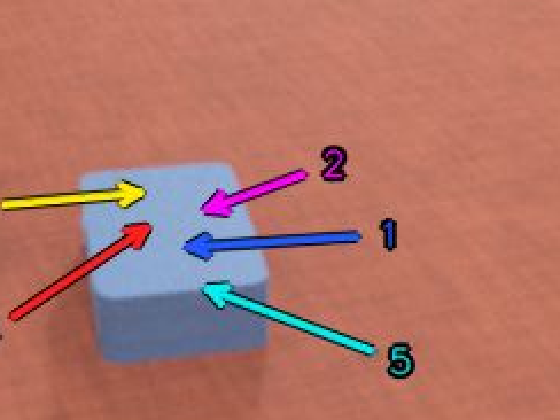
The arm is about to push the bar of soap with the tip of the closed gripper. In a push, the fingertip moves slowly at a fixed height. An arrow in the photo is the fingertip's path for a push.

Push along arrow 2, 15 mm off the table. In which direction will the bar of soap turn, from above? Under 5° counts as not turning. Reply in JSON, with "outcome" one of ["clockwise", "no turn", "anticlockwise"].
{"outcome": "anticlockwise"}
